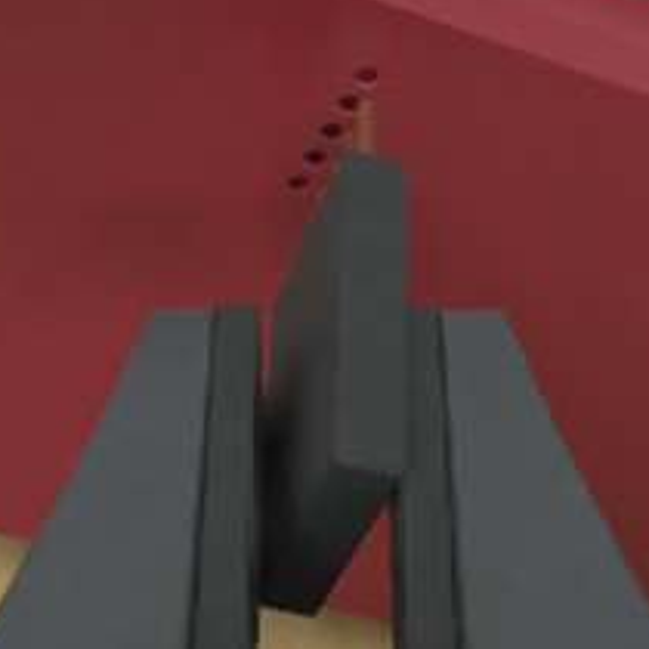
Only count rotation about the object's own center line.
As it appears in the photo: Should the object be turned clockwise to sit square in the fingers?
No
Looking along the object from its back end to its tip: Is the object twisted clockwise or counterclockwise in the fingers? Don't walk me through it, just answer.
Clockwise
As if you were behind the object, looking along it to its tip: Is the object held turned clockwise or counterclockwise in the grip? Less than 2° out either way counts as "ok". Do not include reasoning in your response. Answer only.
Clockwise
